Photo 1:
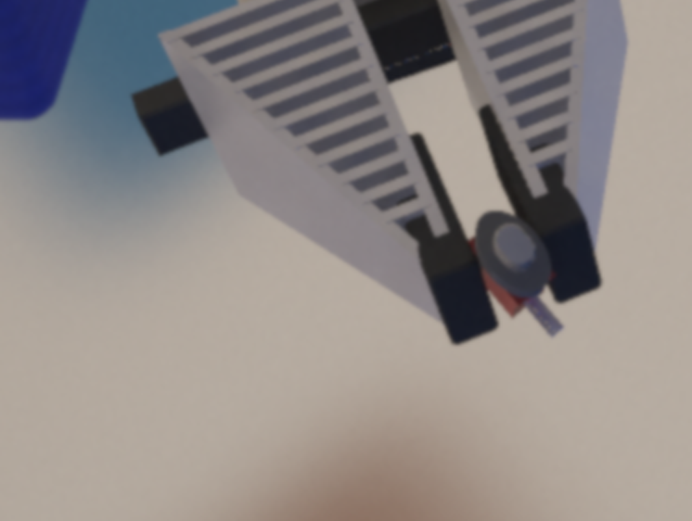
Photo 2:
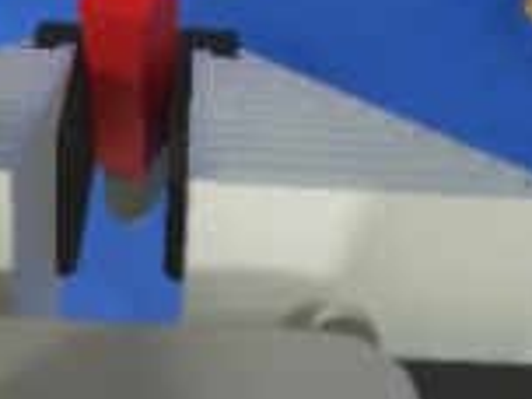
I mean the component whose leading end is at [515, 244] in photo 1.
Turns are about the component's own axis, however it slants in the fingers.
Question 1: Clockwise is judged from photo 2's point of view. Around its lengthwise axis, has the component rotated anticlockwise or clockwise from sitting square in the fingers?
clockwise
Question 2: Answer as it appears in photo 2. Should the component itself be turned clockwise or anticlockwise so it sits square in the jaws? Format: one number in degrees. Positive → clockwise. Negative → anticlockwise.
-18
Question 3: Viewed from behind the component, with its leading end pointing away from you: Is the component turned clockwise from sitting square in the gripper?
yes
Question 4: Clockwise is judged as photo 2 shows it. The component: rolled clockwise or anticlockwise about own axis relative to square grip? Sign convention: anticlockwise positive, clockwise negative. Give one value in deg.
-18
